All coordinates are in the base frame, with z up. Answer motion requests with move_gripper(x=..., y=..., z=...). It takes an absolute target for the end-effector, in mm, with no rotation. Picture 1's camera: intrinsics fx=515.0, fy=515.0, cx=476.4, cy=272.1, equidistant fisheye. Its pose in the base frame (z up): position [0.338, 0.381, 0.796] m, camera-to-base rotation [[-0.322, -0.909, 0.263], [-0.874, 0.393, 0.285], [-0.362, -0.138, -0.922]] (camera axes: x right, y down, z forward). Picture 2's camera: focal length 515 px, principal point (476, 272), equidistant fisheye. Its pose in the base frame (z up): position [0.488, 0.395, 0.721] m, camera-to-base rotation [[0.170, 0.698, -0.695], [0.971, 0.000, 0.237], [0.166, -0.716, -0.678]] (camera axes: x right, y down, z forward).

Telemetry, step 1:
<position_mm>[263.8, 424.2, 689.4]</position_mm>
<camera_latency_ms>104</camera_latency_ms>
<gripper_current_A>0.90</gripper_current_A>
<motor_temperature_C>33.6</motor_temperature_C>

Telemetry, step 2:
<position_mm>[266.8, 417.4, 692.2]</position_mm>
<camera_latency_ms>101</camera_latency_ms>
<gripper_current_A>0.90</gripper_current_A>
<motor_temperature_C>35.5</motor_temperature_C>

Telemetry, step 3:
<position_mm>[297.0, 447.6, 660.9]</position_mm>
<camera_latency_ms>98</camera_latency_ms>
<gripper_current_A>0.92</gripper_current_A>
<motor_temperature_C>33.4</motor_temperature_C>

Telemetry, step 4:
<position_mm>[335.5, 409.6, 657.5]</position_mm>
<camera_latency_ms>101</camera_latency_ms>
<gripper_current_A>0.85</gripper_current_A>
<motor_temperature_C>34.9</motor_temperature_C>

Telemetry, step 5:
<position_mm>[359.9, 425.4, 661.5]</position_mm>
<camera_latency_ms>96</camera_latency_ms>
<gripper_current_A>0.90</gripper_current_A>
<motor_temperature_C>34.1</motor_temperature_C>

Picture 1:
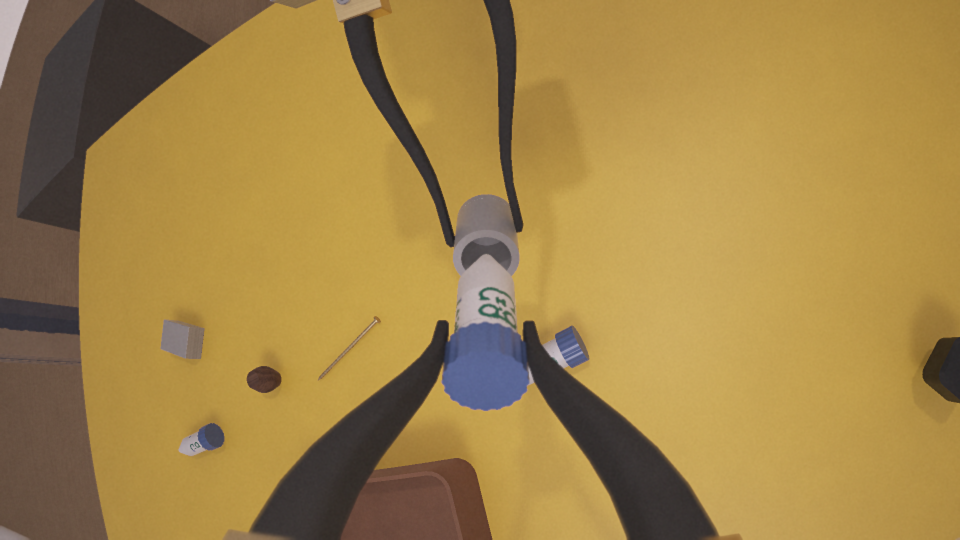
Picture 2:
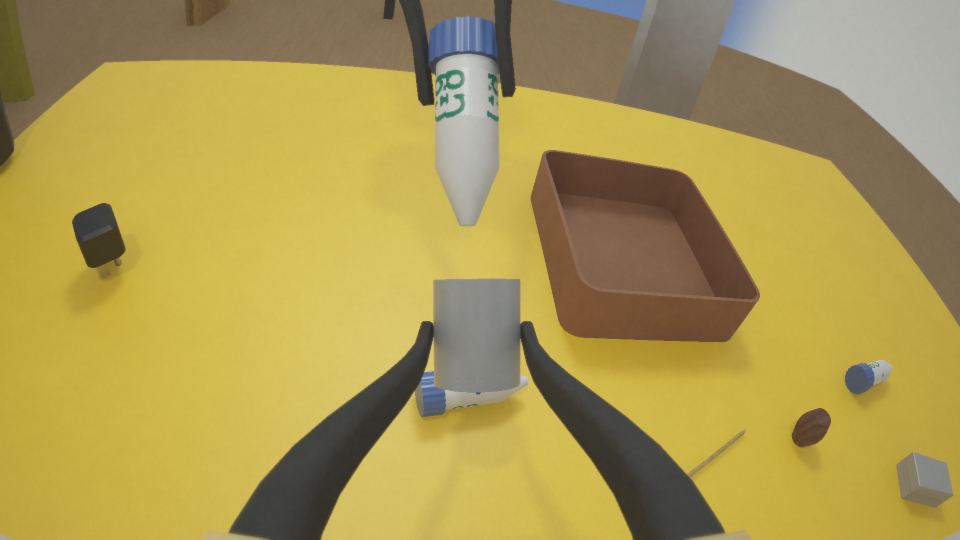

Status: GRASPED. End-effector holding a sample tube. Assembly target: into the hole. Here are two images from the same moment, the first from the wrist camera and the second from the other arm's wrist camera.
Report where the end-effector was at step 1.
[263.8, 424.2, 689.4]
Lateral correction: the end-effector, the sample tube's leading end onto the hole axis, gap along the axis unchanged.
move_gripper(x=354.6, y=429.6, z=656.0)
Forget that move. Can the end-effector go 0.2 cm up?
move_gripper(x=359.9, y=425.4, z=663.5)
